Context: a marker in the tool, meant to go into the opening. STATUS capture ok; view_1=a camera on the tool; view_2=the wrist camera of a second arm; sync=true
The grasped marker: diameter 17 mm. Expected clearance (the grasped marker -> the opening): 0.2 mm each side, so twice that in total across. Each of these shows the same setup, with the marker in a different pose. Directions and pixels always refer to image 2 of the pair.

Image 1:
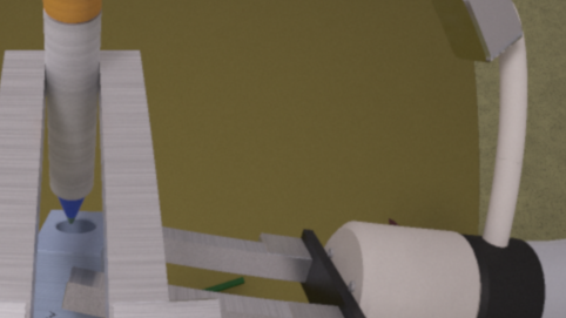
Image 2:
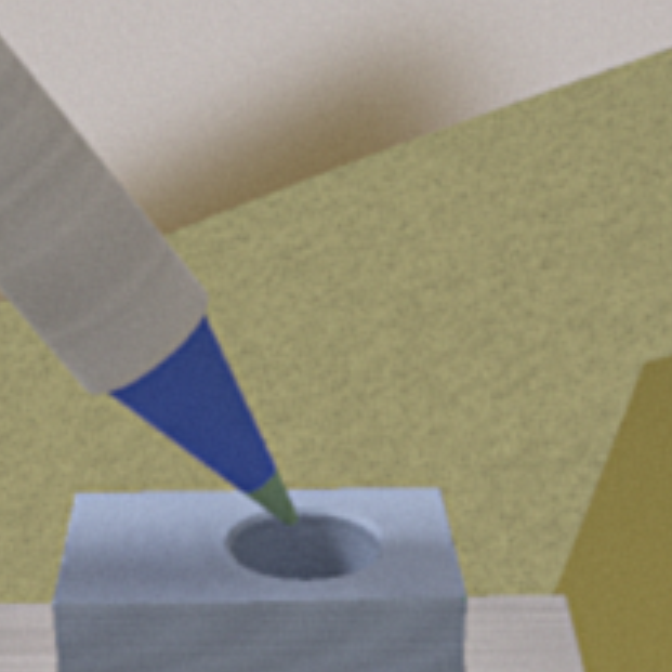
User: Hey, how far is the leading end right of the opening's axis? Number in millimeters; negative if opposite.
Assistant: -1.5
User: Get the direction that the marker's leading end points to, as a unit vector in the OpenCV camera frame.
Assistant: [0.58, 0.67, 0.45]

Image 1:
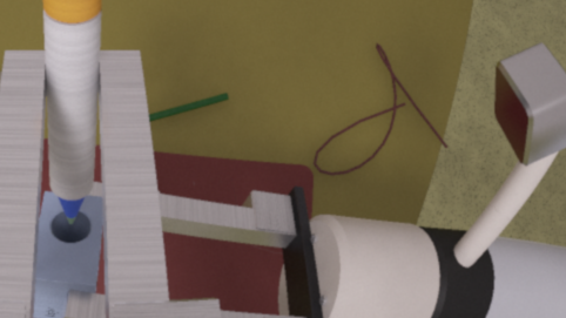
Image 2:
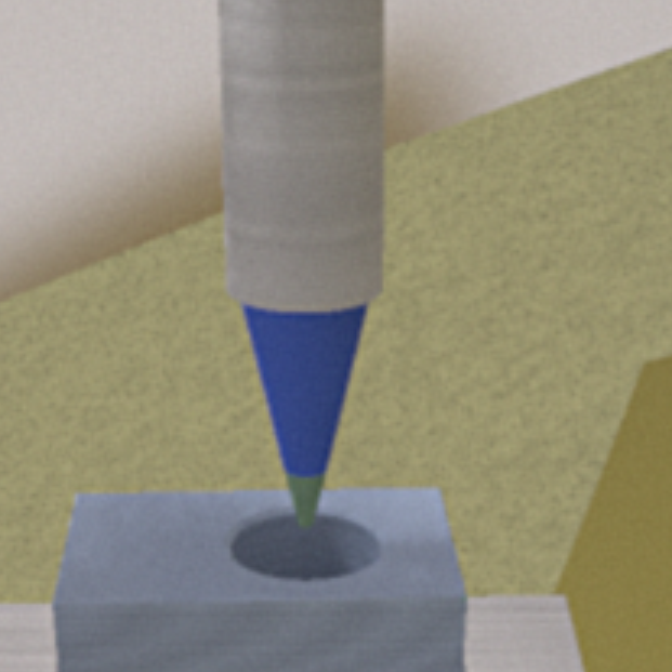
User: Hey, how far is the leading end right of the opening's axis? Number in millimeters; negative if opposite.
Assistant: 0.0
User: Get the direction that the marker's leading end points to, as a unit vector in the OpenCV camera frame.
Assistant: [0.03, 0.88, 0.47]

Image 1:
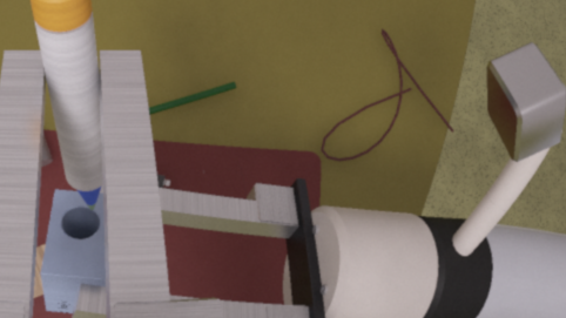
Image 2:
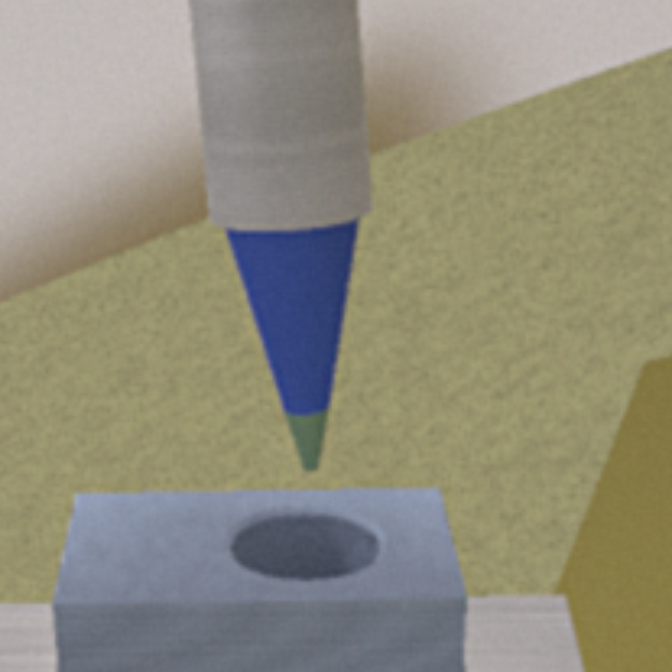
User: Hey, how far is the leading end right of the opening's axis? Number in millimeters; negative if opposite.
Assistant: 0.6
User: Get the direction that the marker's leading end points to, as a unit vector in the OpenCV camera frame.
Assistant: [0.09, 0.91, 0.41]

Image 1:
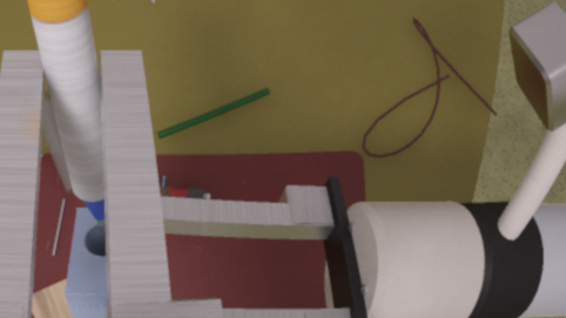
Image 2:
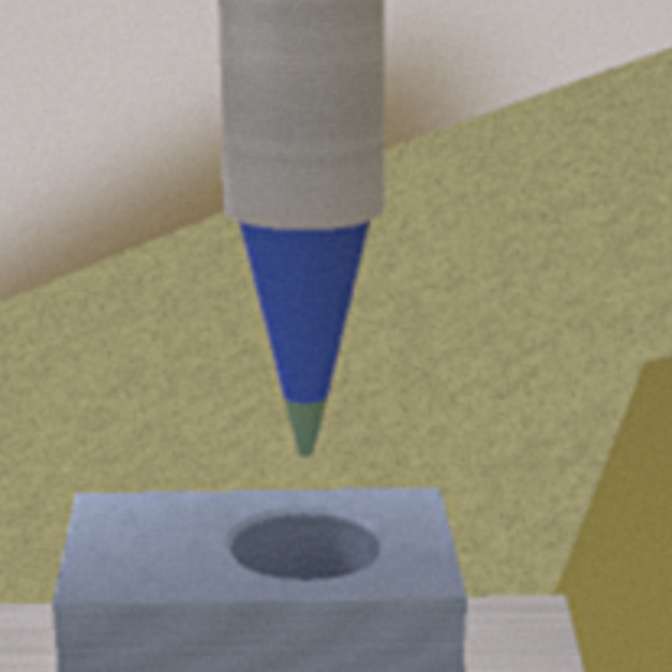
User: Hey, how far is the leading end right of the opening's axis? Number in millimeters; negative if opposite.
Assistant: 0.0
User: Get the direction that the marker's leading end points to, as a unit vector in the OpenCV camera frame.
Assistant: [0.03, 0.88, 0.48]
